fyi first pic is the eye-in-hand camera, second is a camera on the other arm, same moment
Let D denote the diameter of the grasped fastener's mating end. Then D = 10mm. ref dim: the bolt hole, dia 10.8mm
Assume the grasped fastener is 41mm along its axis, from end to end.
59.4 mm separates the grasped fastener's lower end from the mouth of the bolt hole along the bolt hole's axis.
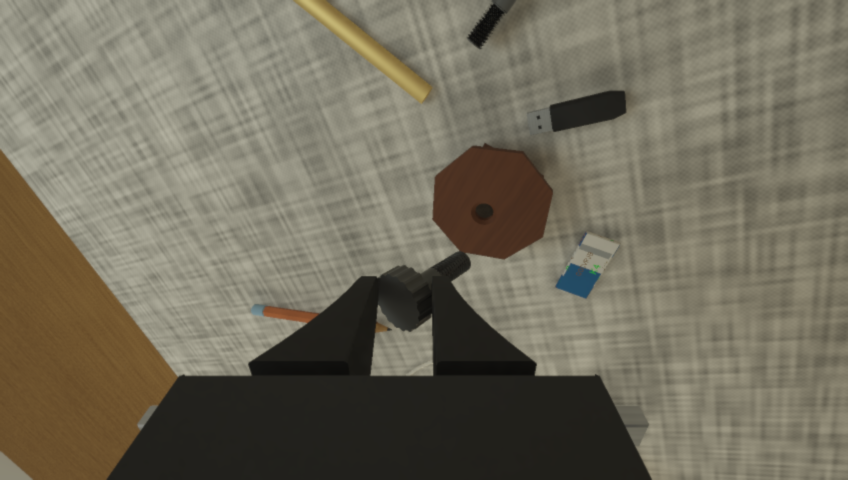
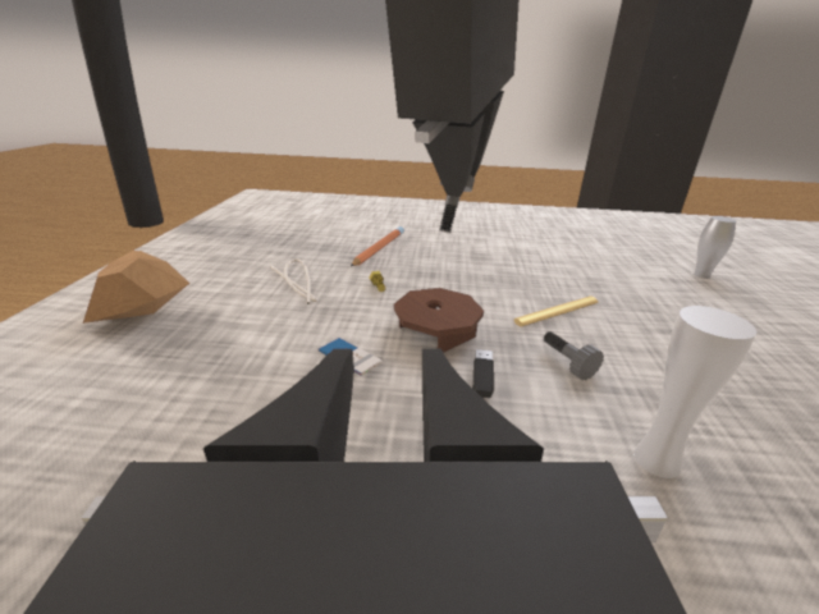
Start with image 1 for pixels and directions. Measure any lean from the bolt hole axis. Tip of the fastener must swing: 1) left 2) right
1
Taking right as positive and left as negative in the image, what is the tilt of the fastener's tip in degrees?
26°
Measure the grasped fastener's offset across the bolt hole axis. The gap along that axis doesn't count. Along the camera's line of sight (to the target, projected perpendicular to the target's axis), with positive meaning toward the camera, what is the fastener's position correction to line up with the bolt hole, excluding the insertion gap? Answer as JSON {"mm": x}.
{"mm": -2.5}
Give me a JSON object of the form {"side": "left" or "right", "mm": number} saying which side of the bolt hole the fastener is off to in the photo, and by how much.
{"side": "left", "mm": 2.4}
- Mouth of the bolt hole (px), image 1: x=483, y=213
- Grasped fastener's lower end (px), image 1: x=462, y=260
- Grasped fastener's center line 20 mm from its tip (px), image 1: x=433, y=279
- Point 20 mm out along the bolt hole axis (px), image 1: x=478, y=228
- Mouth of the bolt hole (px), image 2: x=435, y=304
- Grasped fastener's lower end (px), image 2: x=444, y=232
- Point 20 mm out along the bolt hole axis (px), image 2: x=436, y=281
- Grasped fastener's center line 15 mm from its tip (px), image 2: x=449, y=211
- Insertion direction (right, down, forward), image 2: [-0.03, 0.88, 0.48]
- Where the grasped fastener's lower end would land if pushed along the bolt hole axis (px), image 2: x=439, y=304
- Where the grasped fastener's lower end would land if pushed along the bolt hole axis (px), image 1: x=481, y=208
